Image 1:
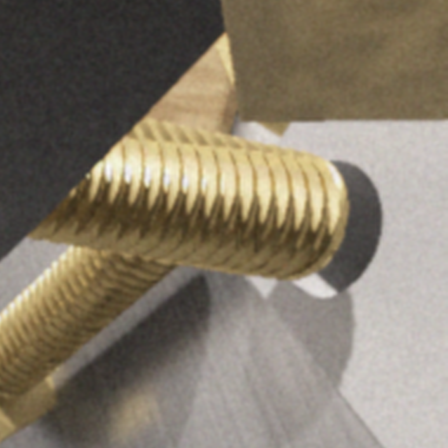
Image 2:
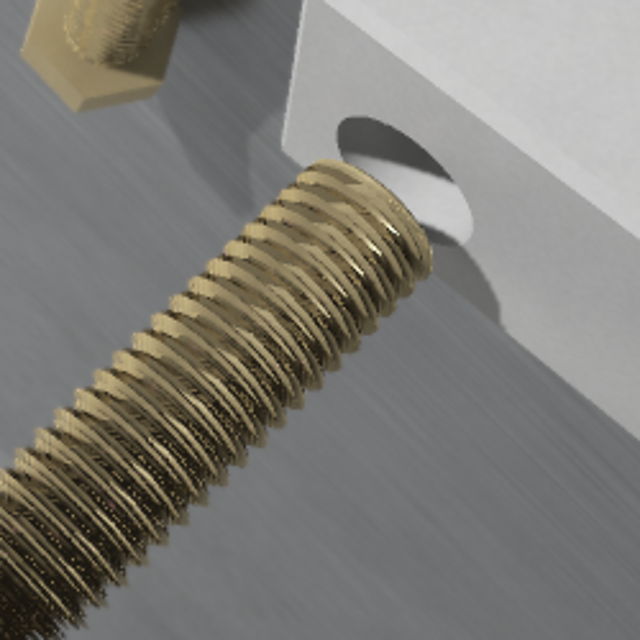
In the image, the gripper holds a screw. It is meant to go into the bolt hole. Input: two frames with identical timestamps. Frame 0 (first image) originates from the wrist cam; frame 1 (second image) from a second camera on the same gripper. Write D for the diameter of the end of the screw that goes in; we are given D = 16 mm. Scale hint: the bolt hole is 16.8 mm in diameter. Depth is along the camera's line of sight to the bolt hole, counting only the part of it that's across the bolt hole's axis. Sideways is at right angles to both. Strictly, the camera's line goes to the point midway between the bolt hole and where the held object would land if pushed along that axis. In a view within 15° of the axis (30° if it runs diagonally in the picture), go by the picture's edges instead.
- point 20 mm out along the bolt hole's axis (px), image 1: (194, 203)
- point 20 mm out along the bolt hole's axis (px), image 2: (264, 319)
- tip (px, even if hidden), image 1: (299, 217)
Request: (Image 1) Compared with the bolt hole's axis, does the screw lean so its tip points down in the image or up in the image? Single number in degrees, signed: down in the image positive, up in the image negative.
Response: -0.1
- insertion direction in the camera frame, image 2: [0.71, -0.65, 0.25]
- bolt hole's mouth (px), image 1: (326, 228)
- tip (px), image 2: (372, 216)
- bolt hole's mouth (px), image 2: (402, 182)
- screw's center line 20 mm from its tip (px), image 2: (230, 358)
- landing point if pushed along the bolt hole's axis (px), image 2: (408, 180)
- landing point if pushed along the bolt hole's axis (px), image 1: (333, 224)
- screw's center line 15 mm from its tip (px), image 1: (198, 199)
